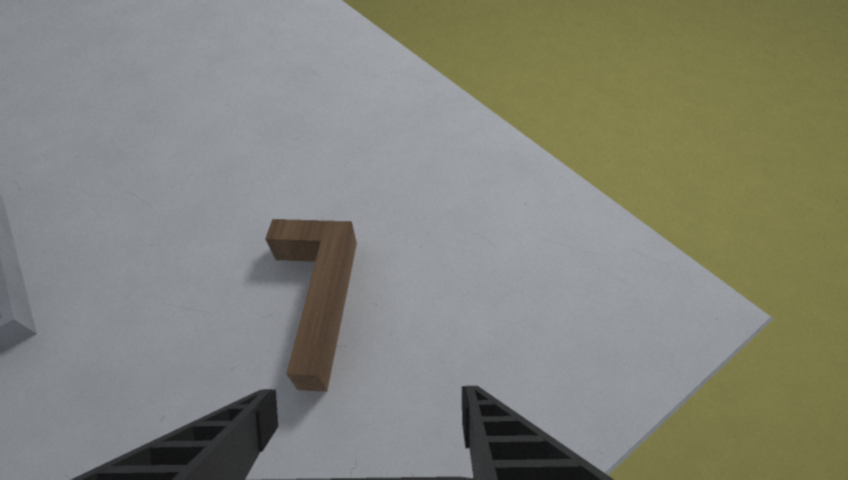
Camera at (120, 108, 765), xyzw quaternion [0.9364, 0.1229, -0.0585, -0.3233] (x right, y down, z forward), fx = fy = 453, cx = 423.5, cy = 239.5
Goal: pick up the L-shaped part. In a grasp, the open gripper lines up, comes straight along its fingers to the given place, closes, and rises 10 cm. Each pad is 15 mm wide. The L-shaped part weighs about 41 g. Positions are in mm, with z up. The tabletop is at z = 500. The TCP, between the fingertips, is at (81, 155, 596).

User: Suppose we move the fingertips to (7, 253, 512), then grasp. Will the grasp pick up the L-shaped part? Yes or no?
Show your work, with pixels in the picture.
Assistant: Open fingertips: (281, 278) and (382, 275)
Their height above the table: 12 mm
Way in: clear.
The fingers overlap it by 26 mm from their tips.
Width at the pads: 19 mm
Once gripped, the pads press on it head-on.
Weight: about 41 g
Center of mass: (319, 282)
The pads can hold that.
Answer: Yes
